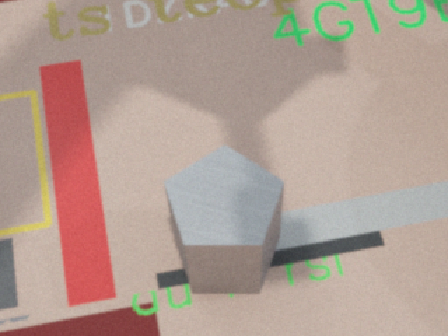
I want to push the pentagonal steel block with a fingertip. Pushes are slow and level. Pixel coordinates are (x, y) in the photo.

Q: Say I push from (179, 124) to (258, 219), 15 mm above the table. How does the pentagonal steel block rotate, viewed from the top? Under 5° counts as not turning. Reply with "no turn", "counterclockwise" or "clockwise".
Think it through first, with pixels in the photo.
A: In the photo, it goes mostly down.
The center of mass is at (225, 227). Projected to the push's height, it's at (225, 236).
The push's line passes right of the center of mass.
Pushing down, right of the center of mass, turns it clockwise.
Answer: clockwise
